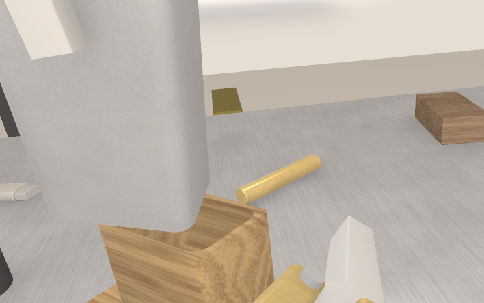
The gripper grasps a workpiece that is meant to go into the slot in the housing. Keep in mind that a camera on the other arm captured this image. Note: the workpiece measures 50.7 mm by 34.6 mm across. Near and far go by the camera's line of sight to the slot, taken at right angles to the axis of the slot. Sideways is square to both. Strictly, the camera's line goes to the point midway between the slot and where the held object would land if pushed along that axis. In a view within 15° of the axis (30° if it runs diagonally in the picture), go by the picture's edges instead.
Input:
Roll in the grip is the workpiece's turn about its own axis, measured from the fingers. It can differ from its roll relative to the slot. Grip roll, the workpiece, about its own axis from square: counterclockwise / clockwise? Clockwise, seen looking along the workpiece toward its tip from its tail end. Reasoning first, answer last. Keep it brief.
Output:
Across its tip, its midline runs from (68, 188) to (200, 202)
Square in the fingers, that would run from (67, 189) to (201, 201)
So it's rolled about 2° clockwise
Final answer: Clockwise
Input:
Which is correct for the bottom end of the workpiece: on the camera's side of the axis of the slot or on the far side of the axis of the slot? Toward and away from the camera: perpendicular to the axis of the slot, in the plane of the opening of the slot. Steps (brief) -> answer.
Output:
Tip at (134, 195), slot at (183, 217)
Gap along the axis ≈ 14.2 mm
Pushed straight in, it lands at (143, 228)
Its miss has a component of 2.1 px towards the camera
Scale that way ≈ 1.13 px/mm
Offset = 2.1 / 1.13 = 1.9 mm
Final answer: Camera's side
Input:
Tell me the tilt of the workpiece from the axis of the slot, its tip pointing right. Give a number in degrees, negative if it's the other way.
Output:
-3
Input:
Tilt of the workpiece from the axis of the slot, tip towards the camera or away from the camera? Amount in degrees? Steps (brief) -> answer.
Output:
If it were straight, the workpiece would be seen about 67° from end-on
It's seen about 50° from end-on
Its tail end leans 67 - 50 = 17° towards the camera, so its tip points away from the camera
Final answer: Away, 17°
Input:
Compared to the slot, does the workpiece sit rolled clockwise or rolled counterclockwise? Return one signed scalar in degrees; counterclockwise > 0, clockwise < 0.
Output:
29
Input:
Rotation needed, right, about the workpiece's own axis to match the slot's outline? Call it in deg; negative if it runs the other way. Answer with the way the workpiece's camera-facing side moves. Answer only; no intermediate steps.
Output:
-29
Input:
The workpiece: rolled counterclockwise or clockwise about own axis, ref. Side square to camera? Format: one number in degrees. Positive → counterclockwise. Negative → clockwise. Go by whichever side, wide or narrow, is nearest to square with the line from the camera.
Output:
-26
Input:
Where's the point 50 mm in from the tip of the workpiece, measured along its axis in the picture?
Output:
(109, 71)
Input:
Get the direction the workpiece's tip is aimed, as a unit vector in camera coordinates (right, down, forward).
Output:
[-0.11, 0.75, 0.65]
